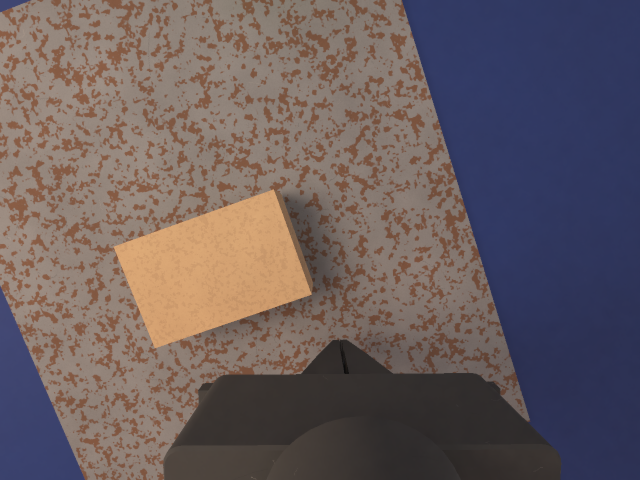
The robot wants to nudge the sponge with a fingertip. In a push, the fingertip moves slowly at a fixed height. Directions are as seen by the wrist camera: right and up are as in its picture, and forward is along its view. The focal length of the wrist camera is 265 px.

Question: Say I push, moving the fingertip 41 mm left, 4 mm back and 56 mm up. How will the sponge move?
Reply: It slides, and turns counterclockwise by about 25° (seen from above).
